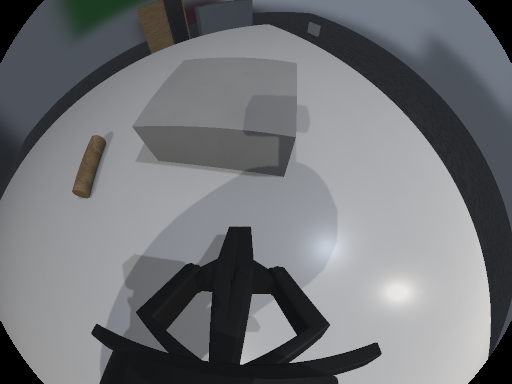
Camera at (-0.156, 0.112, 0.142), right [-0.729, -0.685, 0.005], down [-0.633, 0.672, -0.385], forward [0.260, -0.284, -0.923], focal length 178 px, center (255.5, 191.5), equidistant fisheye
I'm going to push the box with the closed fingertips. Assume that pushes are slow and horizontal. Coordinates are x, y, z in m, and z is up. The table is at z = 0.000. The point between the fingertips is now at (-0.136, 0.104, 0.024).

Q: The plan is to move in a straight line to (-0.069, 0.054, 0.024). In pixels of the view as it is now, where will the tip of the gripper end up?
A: (228, 136)

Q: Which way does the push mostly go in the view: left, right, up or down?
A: up

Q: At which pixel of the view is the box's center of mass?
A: (225, 105)

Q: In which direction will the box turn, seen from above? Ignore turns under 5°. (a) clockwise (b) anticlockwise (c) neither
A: c

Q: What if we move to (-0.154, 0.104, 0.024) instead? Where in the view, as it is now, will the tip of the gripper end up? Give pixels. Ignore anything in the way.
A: (259, 251)

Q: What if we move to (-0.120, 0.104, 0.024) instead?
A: (223, 217)

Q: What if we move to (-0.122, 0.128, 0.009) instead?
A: (207, 245)

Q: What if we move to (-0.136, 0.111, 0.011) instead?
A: (235, 242)
